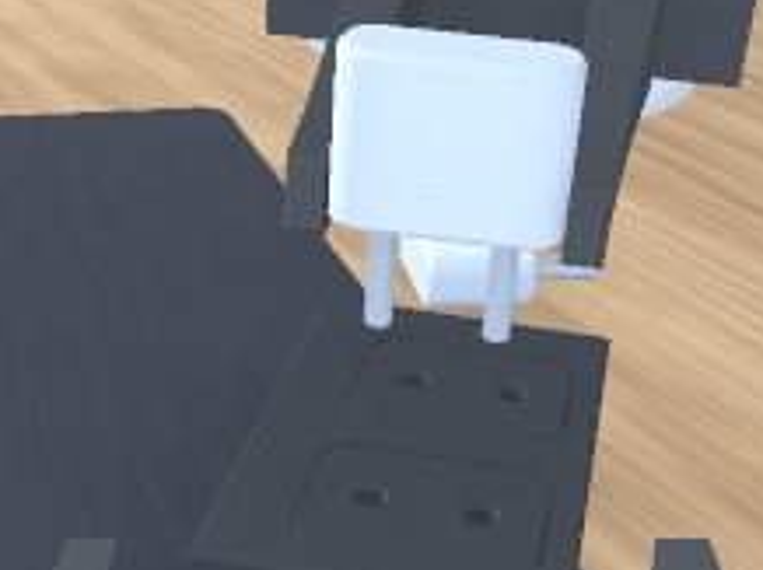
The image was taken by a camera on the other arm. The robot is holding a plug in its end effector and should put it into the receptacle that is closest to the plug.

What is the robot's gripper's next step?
Turn the plug 3° clockwise, as seen from its back end. Move the plug 1.1 mm right and 4.1 mm towards the camera. Then push it straight in.

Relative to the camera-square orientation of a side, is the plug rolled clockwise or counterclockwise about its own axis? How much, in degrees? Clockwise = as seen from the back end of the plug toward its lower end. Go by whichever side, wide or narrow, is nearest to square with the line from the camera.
clockwise, 4°
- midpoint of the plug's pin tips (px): [436, 330]
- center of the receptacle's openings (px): [425, 506]
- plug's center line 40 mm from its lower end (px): [458, 87]
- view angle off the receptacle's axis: 57°

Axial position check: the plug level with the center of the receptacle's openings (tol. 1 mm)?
no
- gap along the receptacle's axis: 30.8 mm
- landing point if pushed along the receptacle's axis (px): [419, 492]
